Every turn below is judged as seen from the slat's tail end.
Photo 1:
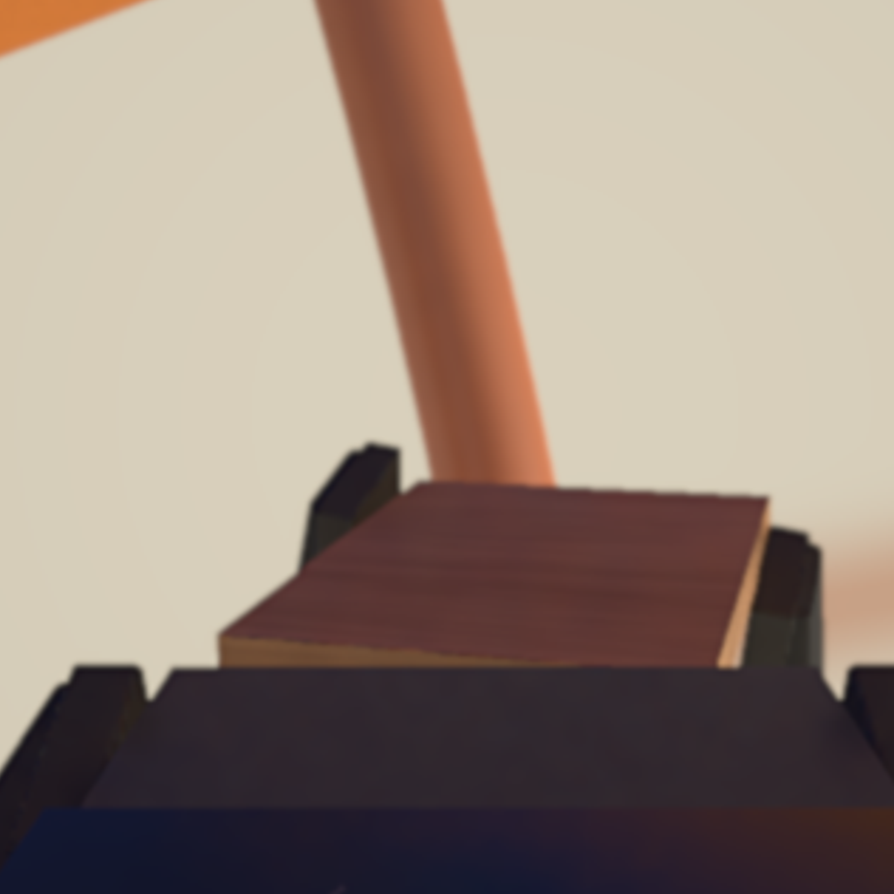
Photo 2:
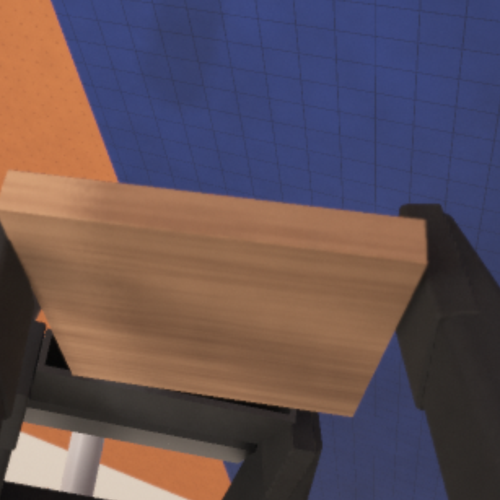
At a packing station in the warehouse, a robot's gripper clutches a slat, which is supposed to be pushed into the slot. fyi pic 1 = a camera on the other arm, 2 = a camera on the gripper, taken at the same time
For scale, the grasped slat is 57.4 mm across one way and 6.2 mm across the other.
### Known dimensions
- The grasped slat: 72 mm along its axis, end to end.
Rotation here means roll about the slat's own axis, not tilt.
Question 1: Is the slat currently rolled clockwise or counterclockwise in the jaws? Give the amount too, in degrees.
Clockwise, 9°
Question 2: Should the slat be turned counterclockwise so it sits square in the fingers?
Yes
